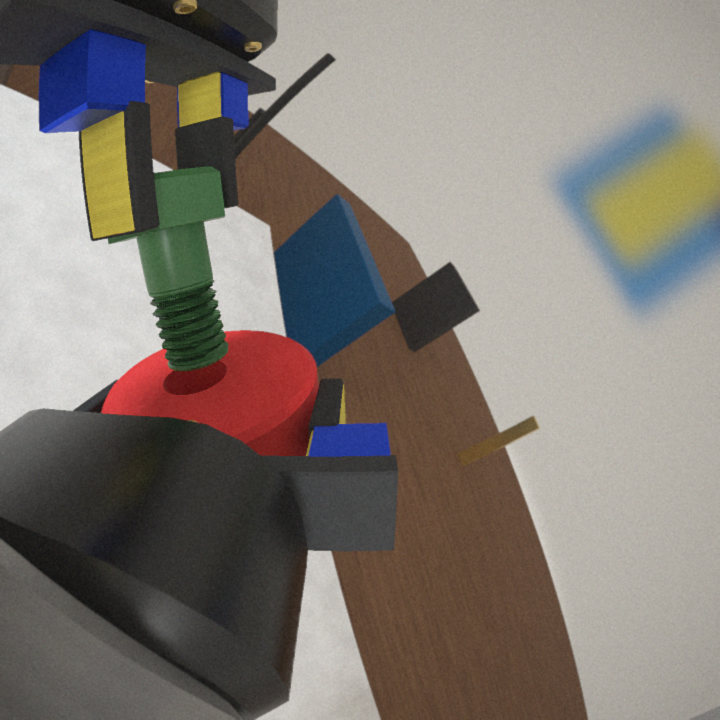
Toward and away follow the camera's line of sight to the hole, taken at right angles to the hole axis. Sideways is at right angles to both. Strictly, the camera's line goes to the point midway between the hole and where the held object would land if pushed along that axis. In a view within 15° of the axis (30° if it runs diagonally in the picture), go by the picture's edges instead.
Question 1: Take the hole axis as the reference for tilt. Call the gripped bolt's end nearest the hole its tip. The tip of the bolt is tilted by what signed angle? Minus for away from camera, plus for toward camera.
+5°

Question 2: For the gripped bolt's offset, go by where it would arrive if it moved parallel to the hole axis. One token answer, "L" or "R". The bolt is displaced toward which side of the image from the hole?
R

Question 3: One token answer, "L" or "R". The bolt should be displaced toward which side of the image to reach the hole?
L

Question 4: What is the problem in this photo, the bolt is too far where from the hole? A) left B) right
B
